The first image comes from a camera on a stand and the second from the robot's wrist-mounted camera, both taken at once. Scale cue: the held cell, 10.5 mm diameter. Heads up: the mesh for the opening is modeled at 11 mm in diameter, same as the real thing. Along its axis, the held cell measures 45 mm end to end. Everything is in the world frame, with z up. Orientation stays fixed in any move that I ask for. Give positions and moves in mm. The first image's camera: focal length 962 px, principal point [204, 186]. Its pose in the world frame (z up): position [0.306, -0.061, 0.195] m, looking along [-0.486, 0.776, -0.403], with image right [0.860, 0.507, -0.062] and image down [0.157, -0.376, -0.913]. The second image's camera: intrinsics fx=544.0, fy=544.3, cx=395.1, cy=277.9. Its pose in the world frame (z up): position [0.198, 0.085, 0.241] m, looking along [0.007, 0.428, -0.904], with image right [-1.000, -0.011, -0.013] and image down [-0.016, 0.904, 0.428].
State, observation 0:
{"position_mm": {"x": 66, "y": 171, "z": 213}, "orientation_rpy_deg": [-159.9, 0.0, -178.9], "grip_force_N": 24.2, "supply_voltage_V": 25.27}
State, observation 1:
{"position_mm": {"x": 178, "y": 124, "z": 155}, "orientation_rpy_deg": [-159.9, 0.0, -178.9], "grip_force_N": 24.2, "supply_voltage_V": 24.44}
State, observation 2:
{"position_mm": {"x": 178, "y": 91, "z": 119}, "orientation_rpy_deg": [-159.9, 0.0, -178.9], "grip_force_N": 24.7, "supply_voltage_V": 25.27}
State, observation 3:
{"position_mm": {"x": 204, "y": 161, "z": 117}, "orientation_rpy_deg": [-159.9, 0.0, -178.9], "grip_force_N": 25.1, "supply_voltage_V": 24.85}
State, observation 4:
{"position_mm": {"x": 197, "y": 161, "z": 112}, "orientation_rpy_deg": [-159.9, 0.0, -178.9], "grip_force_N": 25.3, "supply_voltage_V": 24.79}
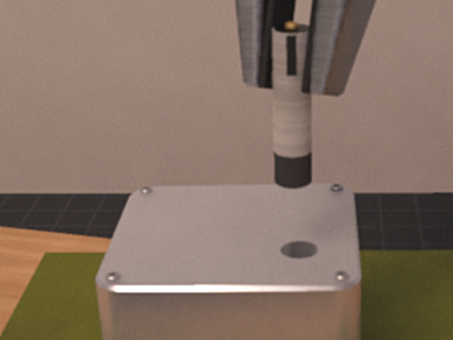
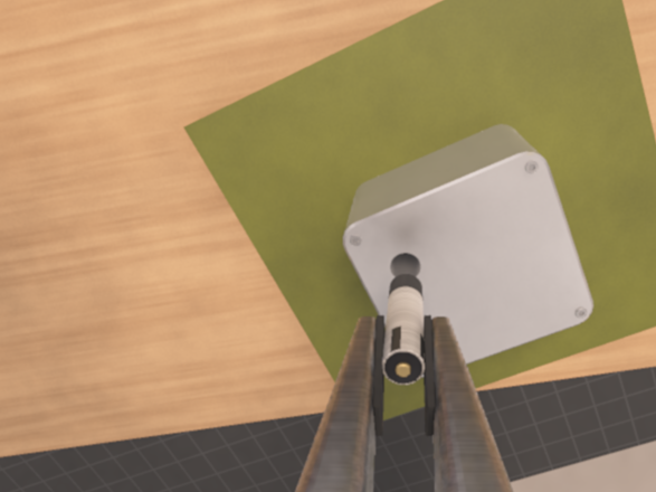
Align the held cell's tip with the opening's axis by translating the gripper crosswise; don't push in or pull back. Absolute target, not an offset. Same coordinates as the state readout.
{"x": 197, "y": 164, "z": 112}

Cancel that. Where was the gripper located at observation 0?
{"x": 66, "y": 171, "z": 213}

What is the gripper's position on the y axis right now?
161

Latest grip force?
25.3 N
